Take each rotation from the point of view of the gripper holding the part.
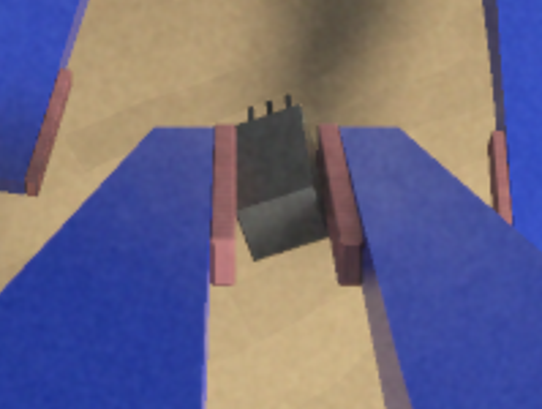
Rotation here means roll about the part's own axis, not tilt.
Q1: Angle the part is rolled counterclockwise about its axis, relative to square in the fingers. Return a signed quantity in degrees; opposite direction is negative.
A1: 19

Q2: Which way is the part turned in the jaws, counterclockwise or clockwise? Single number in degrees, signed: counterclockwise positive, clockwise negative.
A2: 19

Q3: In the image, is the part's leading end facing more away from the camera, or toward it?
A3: Away
